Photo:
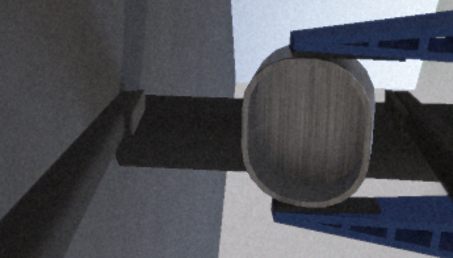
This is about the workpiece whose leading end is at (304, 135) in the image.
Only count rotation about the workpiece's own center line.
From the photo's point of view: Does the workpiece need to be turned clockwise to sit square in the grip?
yes
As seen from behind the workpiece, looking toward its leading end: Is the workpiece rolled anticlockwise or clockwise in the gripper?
clockwise
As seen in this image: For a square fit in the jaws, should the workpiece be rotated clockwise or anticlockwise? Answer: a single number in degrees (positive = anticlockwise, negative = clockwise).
-4
